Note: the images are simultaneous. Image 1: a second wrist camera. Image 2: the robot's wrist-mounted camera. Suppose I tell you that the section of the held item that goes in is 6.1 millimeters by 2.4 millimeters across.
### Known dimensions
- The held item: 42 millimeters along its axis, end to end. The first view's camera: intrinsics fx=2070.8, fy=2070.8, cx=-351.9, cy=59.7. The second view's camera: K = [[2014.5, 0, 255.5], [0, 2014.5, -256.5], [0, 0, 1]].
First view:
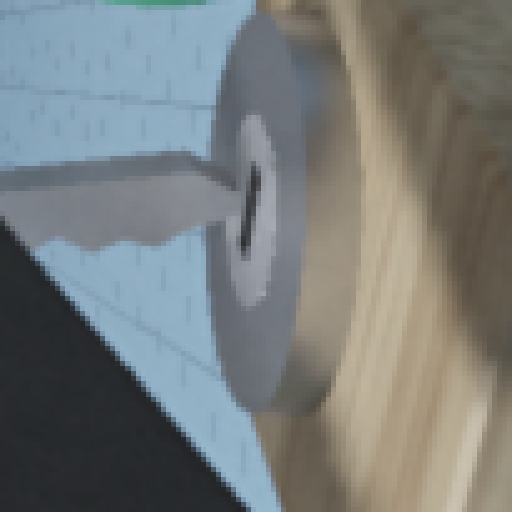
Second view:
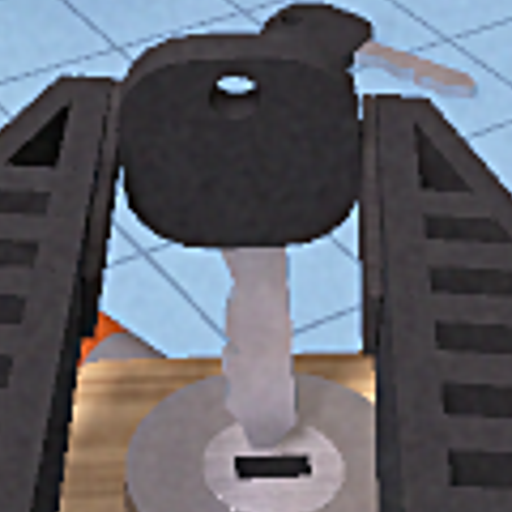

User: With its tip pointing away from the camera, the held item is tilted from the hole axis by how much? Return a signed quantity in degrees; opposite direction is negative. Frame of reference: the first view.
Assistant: 1.3
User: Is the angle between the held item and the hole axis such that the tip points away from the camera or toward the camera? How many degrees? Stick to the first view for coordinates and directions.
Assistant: Away, 1.3 deg
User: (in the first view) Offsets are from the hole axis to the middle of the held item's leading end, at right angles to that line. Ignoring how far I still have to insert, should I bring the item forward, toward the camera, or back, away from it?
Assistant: I should bring it forward.
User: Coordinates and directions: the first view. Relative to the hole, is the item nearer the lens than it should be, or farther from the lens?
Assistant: Farther
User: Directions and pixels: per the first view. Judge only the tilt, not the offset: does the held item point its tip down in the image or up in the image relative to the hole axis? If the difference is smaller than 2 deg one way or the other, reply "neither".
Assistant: Up
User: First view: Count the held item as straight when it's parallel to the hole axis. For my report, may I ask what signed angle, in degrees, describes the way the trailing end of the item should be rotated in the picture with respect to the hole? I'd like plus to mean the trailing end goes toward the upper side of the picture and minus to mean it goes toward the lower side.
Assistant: +8.4°
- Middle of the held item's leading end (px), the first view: (233, 192)
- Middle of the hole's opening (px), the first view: (250, 211)
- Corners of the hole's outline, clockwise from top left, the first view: (253, 156), (262, 178), (247, 266), (238, 242)
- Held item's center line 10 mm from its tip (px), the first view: (78, 209)
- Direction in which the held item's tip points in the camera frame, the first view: [0.99, -0.11, -0.01]
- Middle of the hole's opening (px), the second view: (272, 467)
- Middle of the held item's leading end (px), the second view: (262, 438)
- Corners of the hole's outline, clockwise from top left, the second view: (233, 457), (308, 454), (312, 476), (237, 480)
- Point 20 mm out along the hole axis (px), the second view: (284, 271)
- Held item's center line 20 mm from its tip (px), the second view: (249, 262)
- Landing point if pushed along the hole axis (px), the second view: (262, 442)
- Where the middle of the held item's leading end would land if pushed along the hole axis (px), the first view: (239, 192)
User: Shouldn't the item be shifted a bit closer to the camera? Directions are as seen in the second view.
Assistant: Yes
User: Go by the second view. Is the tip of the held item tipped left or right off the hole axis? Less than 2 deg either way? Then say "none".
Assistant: Right
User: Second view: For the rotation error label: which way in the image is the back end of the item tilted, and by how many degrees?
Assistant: Left, 5.6°
